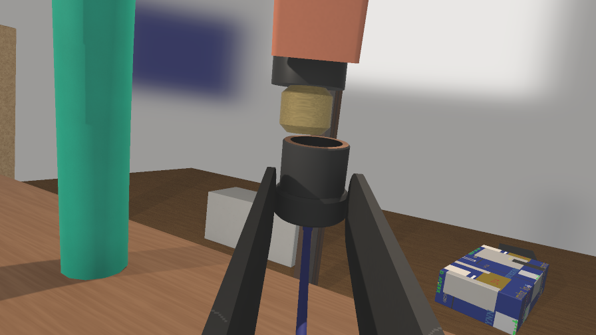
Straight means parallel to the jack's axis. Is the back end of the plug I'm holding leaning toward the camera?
No.

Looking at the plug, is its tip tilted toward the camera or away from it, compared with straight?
toward

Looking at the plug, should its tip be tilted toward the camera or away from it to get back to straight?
away

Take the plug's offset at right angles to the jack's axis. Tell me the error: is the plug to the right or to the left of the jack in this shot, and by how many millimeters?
To the left, 4 millimeters

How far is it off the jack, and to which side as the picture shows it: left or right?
4 mm to the left
